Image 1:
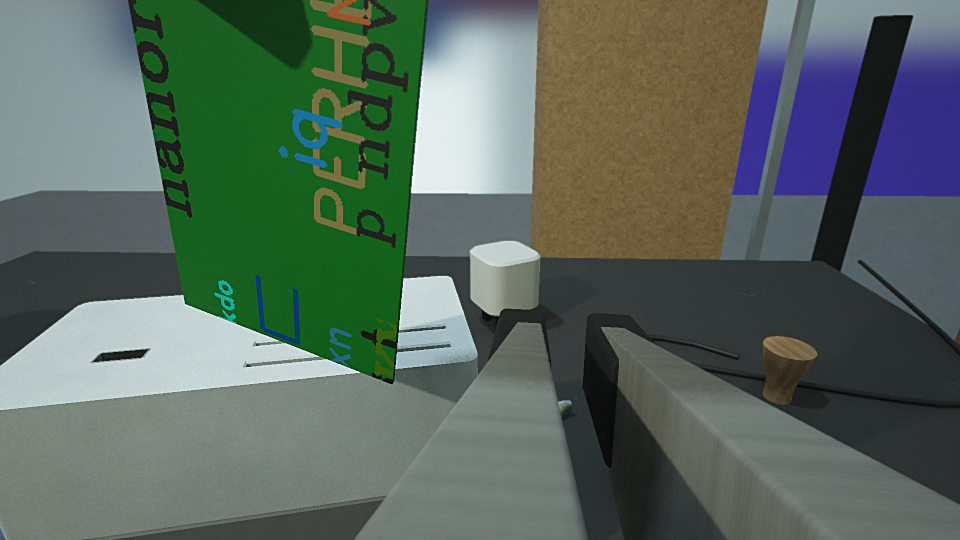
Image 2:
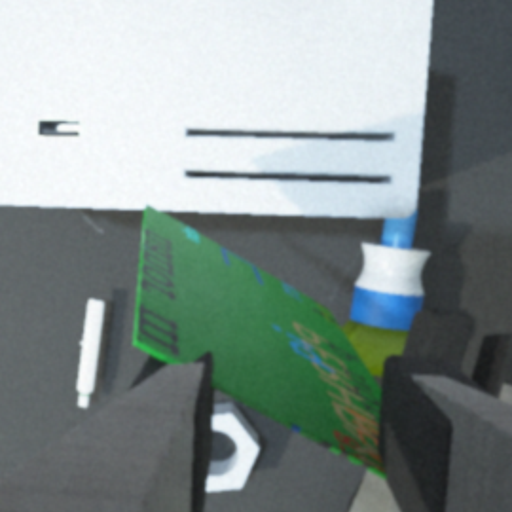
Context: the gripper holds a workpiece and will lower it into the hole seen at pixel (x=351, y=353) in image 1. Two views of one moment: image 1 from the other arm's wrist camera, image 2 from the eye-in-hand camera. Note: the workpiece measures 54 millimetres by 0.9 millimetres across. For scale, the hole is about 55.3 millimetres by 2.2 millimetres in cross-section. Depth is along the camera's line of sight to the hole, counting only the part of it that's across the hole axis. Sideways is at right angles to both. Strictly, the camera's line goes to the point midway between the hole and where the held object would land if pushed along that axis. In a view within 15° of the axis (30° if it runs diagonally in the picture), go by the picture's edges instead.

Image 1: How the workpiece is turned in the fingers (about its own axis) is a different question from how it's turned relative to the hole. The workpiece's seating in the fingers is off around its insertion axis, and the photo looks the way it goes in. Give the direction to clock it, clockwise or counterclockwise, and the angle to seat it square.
counterclockwise, 30°

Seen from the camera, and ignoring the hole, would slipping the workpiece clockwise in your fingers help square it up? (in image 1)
No

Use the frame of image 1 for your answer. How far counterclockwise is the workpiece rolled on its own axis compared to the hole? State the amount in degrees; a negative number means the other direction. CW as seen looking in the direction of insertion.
-29

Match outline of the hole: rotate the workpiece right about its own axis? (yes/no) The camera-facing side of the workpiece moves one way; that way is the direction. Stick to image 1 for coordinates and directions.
yes

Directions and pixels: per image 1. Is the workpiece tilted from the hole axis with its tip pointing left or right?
left

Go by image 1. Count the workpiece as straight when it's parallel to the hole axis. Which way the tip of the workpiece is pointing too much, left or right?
It points too much to the left.

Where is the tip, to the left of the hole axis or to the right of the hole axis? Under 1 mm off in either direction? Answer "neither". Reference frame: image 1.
left

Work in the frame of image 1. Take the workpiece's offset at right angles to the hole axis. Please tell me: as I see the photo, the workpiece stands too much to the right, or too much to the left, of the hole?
Too much to the left

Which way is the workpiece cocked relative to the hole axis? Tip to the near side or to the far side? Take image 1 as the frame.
far side

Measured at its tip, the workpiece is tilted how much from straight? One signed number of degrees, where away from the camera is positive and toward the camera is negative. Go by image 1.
+12°

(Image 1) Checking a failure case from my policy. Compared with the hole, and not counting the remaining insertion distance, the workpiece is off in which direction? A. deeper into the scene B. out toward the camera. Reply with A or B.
B

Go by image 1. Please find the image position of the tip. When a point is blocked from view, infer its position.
(284, 341)

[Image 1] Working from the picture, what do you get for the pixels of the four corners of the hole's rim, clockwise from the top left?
(247, 361), (449, 342), (450, 346), (245, 366)

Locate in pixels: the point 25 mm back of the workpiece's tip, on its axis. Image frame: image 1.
(278, 244)

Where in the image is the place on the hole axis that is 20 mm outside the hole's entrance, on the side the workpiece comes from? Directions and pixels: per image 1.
(344, 287)

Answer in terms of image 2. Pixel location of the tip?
(238, 258)

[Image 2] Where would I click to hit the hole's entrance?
(287, 176)

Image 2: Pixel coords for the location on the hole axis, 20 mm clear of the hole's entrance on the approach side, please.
(291, 174)

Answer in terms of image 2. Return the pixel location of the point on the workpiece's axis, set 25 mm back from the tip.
(251, 290)

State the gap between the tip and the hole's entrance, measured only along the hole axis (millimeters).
17.0 mm

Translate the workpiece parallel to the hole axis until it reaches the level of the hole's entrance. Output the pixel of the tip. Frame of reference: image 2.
(239, 253)

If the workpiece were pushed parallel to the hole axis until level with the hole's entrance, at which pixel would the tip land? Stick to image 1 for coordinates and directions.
(295, 405)
